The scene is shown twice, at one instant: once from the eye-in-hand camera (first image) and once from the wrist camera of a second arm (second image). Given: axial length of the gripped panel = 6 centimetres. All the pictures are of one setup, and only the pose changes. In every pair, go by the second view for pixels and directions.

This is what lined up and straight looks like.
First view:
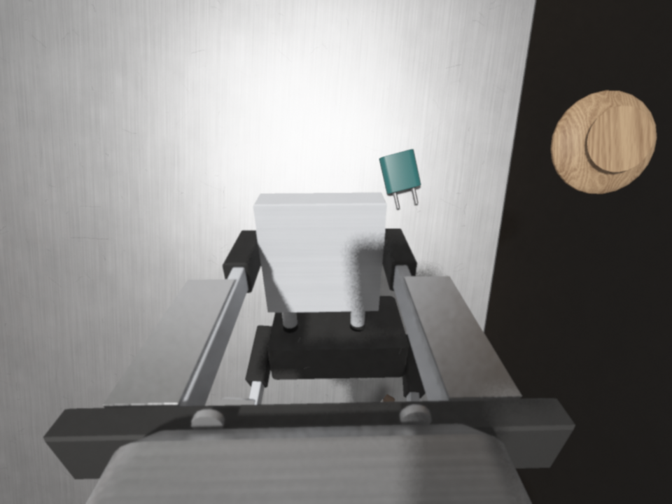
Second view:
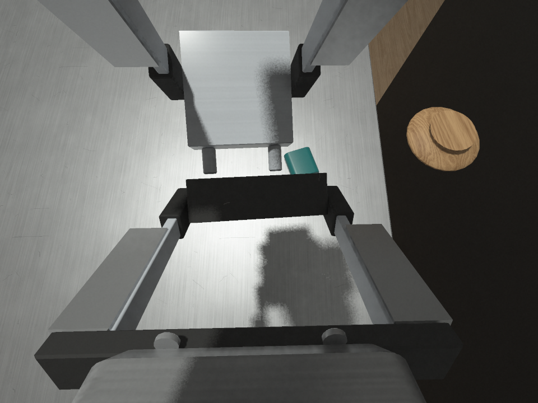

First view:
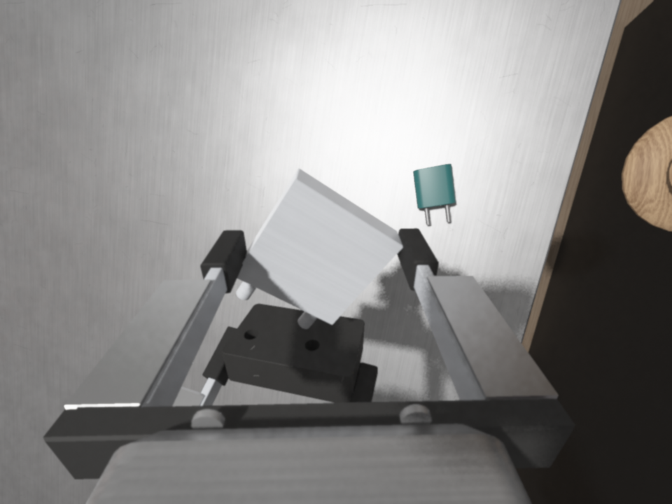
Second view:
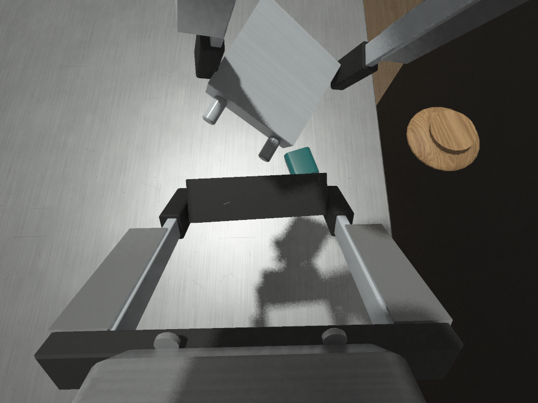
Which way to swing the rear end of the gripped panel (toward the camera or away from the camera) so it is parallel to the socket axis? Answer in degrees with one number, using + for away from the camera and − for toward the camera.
-7
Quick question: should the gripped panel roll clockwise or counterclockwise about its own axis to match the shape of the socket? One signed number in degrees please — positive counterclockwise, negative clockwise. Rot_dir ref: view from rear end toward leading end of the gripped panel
-14
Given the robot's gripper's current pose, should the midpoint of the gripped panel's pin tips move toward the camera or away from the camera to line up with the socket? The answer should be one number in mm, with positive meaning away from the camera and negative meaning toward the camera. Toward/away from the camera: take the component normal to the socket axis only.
-1
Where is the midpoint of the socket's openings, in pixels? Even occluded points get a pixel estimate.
[243, 176]

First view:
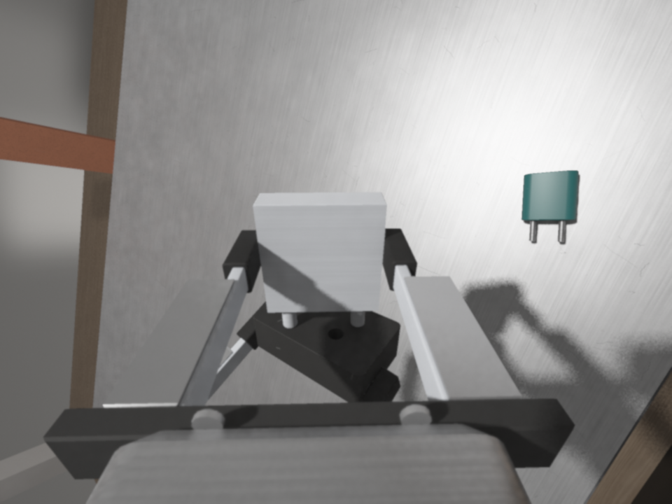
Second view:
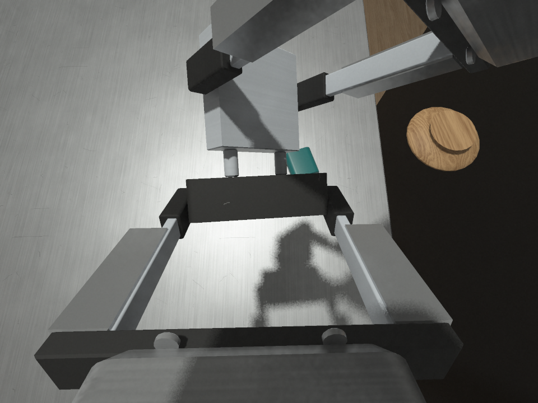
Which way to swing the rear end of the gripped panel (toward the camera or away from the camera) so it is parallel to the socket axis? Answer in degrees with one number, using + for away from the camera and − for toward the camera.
0
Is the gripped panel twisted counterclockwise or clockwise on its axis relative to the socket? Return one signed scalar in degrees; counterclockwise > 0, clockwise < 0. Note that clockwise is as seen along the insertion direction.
36
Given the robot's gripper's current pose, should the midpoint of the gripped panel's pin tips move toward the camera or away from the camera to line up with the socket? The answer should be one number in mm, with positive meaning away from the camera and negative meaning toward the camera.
-2
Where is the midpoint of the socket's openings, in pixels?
[243, 176]
